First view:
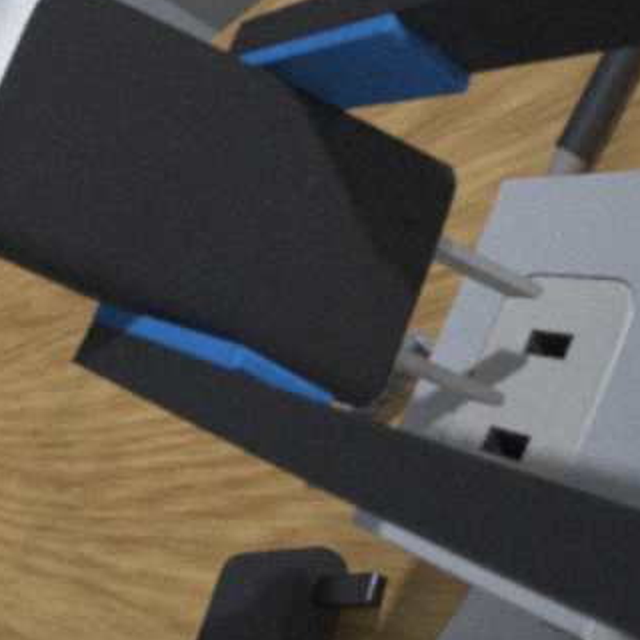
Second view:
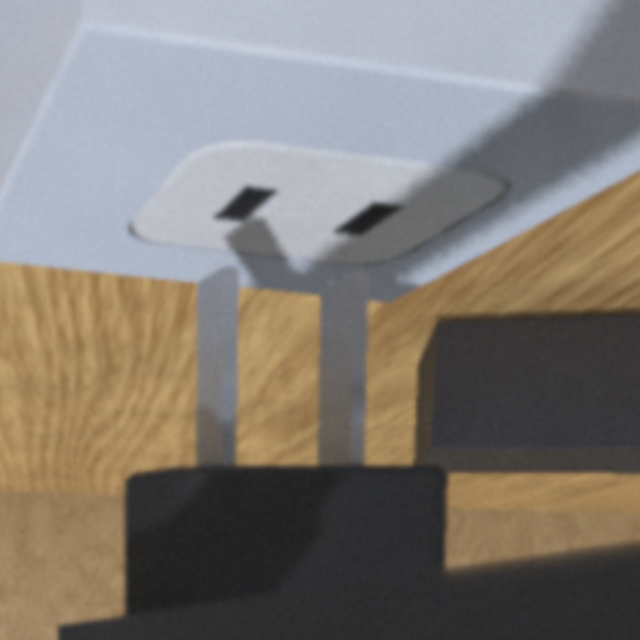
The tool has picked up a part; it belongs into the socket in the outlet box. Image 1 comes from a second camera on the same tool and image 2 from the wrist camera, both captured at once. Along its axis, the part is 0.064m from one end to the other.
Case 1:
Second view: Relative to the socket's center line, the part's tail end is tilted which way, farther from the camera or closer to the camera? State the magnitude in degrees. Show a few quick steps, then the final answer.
If it were straight, the part would be seen about 71° from end-on
It's seen about 78° from end-on
Its tail end leans 78 - 71 = 7° farther from the camera, so its tip points closer to the camera
Final answer: 7 degrees farther

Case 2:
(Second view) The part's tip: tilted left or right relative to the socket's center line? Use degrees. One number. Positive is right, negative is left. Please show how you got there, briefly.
Tip at [281, 275]
20 mm back along its center line: [278, 488]
If it were straight, that would be at [271, 486]
The difference has a component of 6.3 px right
At about 10.94 px/mm, that's 6.3 / 10.94 = 0.6 mm
Its tail end leans asin(0.6 / 20) = 2° that way, so its tip points left
Final answer: -2

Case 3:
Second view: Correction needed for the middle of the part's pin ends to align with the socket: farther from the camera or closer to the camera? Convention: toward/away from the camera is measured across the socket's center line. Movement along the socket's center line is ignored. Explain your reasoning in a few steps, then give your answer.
The second view: tip at [281, 275], socket at [306, 212]
The first view: tip at [509, 346], socket at [527, 393]
Let g be the gap along the axis, d the offset away from the second view's camera, and s the offset to the right in the second view
s ≈ -2.0 mm
In the second view it looks 5.5 mm out along the axis: 0.93 g + 0.37 d = 5.5
In the first view it looks -3.6 mm across the axis (down is positive): 0.61 d + 0.8 s = -3.6
Solving: g = 7.2 mm, d = -3.3 mm
Final answer: farther
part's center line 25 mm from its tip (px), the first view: [333, 262]
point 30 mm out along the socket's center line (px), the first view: [343, 282]
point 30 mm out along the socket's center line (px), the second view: [292, 520]
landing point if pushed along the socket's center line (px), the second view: [284, 200]
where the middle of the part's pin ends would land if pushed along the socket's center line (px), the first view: [548, 370]

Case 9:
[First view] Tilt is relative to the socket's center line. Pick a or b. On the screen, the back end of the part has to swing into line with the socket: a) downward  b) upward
b

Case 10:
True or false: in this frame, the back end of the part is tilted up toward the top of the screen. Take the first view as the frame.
False
